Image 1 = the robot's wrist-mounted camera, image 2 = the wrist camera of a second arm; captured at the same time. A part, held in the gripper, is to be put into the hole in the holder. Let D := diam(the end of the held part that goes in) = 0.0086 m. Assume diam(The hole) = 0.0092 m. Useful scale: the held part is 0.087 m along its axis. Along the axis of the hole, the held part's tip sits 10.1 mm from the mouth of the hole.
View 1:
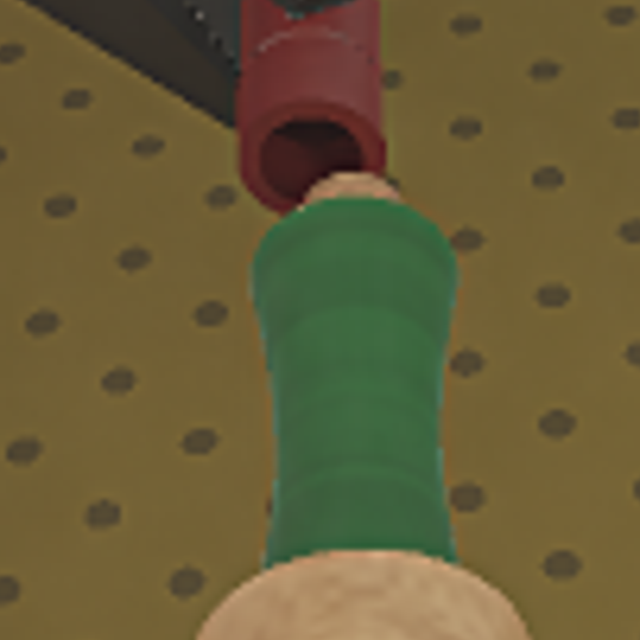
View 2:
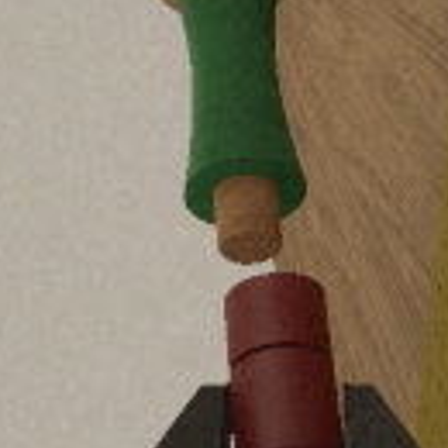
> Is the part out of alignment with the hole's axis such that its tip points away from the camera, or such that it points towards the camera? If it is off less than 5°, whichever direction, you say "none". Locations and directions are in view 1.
none

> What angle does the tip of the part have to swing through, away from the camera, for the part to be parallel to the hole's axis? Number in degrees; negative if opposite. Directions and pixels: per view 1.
0

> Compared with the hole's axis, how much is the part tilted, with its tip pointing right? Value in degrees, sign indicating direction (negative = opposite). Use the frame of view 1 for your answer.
0

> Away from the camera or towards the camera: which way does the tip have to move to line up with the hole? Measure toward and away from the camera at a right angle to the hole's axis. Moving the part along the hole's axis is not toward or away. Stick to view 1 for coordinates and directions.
Away

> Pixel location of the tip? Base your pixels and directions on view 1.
(352, 212)

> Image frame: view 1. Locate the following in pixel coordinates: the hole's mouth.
(311, 161)

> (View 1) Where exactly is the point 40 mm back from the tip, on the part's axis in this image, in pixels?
(360, 559)

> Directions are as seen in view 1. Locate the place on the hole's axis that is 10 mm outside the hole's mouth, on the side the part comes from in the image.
(311, 233)

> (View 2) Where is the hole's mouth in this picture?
(274, 299)

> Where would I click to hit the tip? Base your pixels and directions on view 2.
(250, 247)

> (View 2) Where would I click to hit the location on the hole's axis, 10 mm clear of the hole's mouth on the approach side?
(267, 233)

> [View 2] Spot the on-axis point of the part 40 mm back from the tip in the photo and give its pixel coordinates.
(229, 22)

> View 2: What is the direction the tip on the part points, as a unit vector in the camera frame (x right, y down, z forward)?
[0.09, 0.82, -0.56]

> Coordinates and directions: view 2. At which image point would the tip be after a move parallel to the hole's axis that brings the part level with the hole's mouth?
(256, 314)

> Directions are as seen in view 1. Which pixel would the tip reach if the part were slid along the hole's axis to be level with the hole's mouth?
(350, 139)
